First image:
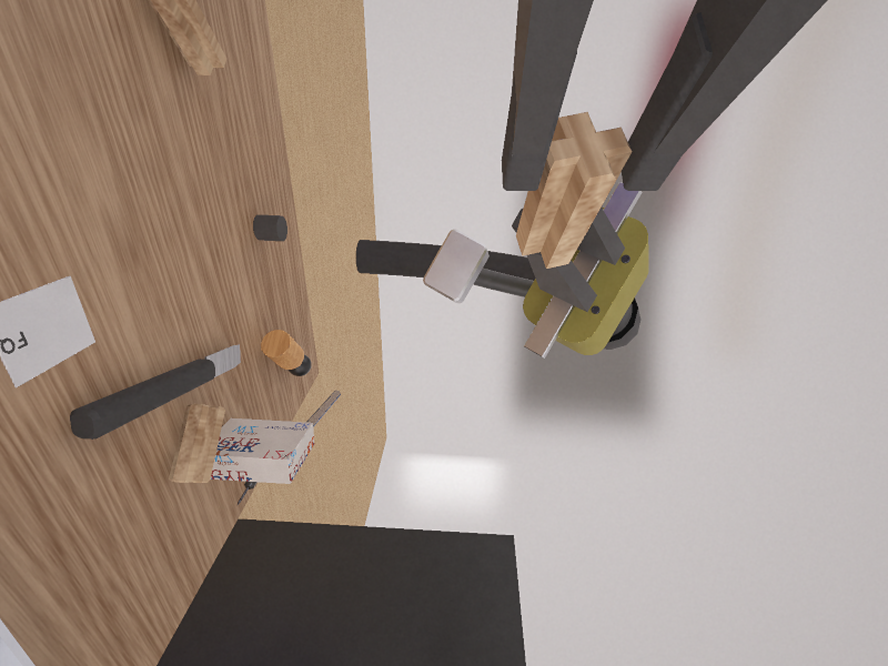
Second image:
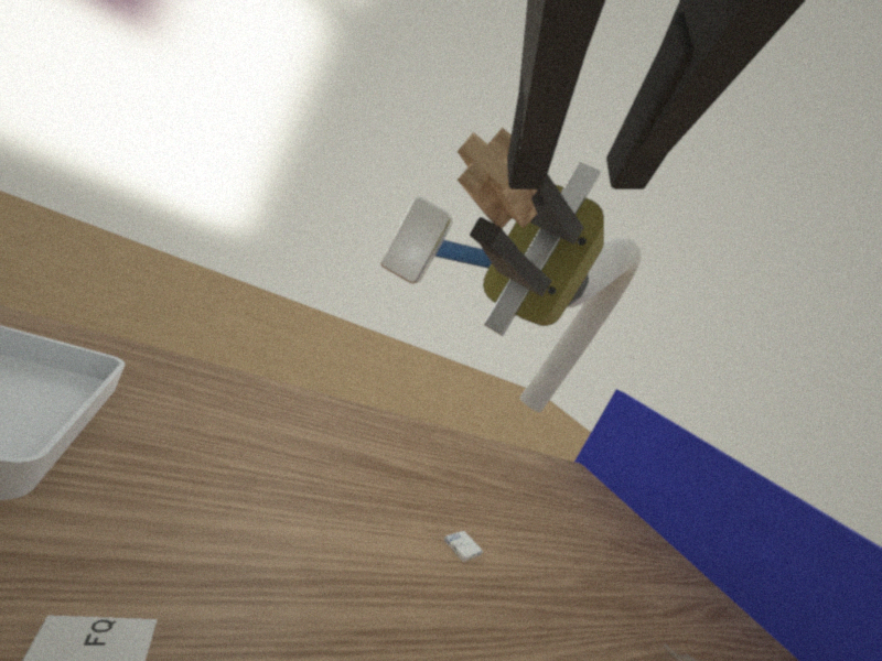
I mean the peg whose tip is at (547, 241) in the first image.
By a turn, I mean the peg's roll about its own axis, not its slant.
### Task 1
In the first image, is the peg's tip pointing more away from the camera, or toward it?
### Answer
Away

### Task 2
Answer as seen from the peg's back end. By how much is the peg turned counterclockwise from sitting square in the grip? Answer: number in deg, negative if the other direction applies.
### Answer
+14
